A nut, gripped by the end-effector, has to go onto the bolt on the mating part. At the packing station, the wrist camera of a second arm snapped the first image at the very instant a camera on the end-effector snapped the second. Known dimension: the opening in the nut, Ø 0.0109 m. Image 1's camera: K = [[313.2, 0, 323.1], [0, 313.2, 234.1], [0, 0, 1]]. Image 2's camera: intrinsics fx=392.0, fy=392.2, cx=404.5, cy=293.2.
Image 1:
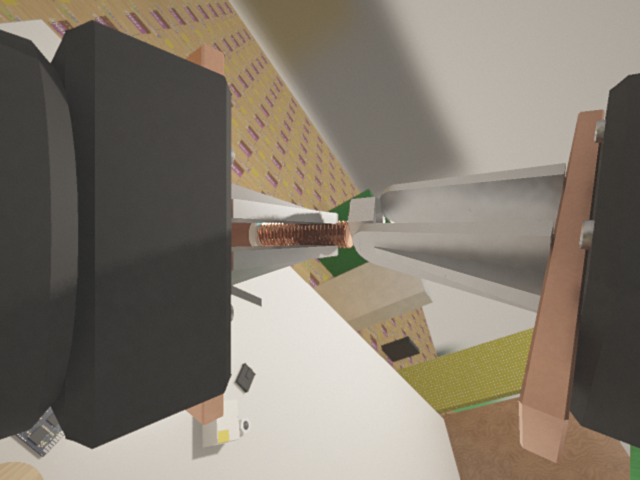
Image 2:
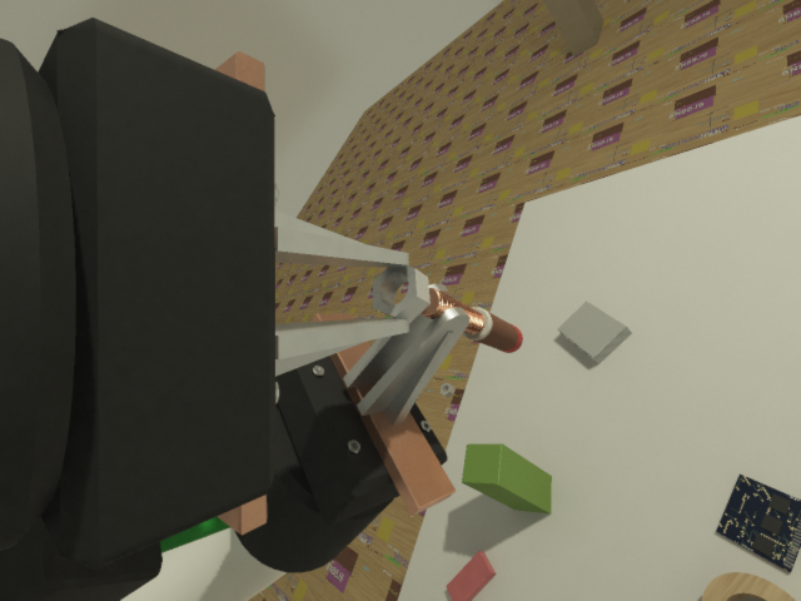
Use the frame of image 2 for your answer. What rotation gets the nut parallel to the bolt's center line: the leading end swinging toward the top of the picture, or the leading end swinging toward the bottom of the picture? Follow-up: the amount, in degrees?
Up, 3.5 deg
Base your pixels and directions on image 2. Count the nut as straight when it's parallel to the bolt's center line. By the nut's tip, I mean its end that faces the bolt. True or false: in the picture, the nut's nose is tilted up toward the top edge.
False
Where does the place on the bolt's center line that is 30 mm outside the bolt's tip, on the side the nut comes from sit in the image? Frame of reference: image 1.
[436, 234]
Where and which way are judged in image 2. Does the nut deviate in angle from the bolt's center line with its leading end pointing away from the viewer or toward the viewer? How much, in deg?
Toward, 1.6 deg
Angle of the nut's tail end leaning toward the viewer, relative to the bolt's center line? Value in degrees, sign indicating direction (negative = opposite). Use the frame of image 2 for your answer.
-1.6
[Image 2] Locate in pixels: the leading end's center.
[408, 296]
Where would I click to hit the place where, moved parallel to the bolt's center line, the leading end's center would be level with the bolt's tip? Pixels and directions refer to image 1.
[347, 223]
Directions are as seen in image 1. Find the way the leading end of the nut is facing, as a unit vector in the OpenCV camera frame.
[-0.92, 0.05, 0.39]
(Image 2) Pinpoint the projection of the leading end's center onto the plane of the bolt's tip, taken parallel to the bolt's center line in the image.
[413, 299]
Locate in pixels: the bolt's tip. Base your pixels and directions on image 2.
[426, 301]
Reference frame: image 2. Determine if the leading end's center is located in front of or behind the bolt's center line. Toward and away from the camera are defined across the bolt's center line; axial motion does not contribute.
Behind
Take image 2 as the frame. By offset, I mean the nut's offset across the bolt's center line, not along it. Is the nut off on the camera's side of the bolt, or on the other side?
the other side
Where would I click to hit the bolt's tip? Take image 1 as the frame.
[350, 234]
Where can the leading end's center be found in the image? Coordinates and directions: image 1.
[355, 223]
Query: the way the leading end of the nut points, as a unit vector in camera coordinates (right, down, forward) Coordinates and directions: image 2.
[0.54, 0.31, 0.79]
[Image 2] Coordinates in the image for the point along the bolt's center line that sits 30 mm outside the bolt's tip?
[370, 275]
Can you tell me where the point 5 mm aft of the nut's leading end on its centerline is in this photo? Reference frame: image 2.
[399, 292]
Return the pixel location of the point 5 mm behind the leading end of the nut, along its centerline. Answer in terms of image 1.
[369, 222]
